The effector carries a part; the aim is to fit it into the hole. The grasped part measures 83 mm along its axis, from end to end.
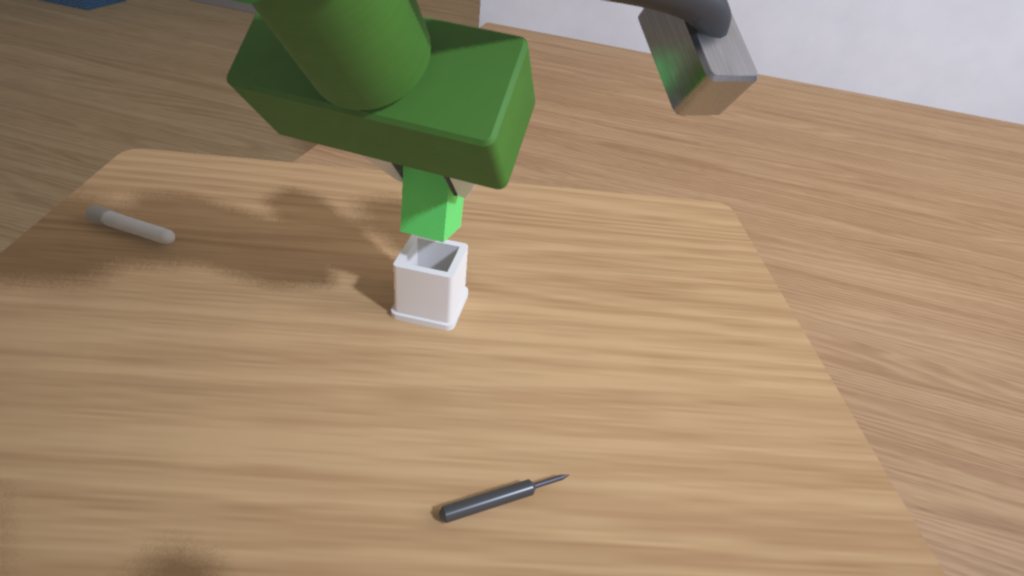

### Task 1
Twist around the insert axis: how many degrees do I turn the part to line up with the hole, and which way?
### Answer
7°, counterclockwise
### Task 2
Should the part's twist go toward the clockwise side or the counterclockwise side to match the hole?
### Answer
counterclockwise
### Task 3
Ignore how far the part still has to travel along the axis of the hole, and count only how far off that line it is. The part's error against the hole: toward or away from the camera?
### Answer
Toward
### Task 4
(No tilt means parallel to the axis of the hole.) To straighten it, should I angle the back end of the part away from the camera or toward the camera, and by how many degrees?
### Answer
Toward the camera, 9 degrees
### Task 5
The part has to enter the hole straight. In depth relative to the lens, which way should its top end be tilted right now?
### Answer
Toward the lens
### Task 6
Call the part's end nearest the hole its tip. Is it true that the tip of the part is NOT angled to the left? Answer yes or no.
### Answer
no
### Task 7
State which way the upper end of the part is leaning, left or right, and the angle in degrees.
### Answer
Right, 3 degrees
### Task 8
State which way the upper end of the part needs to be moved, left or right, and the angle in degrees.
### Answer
Left, 3 degrees
